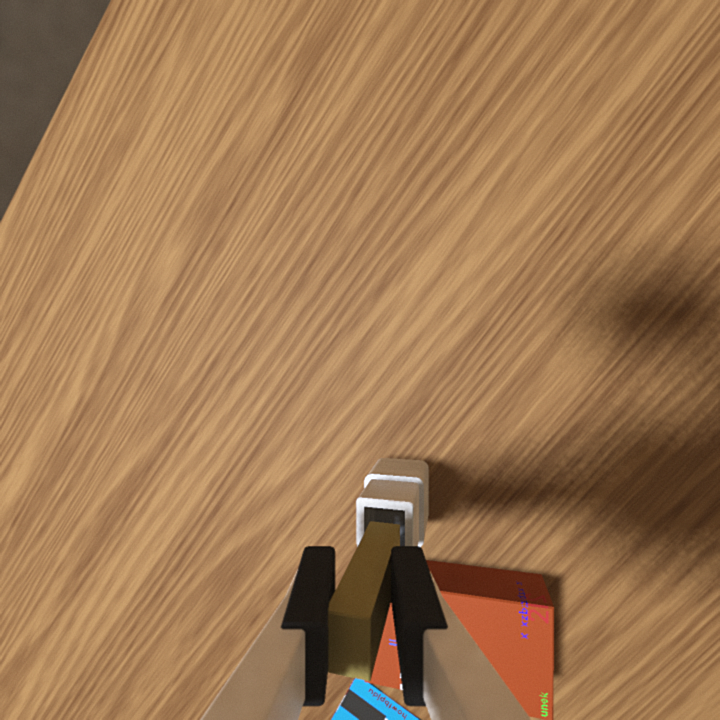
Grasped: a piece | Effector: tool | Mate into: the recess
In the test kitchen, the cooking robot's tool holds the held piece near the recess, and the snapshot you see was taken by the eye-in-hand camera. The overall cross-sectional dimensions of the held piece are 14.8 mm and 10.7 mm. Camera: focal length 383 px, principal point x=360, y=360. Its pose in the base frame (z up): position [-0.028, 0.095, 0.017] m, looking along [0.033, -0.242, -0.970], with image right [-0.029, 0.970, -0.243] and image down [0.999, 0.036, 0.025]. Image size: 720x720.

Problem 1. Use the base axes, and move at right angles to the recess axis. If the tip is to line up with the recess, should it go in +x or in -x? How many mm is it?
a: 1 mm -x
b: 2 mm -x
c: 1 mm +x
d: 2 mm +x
b

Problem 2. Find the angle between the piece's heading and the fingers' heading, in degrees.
14

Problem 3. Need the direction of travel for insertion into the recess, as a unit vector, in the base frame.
[0.00, 0.00, -1.00]

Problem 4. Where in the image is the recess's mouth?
x=384, y=534

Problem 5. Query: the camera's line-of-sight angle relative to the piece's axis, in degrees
29

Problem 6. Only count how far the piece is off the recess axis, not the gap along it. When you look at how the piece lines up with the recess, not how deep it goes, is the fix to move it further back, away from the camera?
No

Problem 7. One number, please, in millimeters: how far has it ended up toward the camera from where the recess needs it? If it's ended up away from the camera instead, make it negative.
-2 mm

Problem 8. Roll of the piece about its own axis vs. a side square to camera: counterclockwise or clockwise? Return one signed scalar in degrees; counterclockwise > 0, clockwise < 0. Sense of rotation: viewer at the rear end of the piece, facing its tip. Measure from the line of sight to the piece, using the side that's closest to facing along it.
19

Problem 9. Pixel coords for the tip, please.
x=385, y=543

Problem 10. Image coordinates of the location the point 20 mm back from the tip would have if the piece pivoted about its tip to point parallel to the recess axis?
x=373, y=575

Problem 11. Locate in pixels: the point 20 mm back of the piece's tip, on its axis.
x=373, y=575

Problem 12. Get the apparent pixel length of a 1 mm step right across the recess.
2.9

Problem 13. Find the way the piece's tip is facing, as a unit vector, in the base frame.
[0.00, 0.00, -1.00]

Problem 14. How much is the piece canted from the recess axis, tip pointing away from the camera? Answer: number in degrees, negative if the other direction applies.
0

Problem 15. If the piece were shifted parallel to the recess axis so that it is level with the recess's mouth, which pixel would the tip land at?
x=386, y=540
